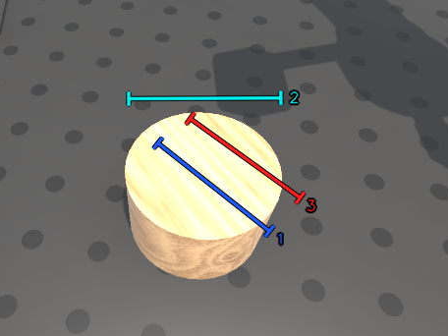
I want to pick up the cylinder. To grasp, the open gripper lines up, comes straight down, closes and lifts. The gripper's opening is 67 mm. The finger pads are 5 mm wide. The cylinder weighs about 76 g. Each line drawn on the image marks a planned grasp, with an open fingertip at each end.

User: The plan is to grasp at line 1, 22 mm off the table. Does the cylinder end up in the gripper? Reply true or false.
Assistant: true
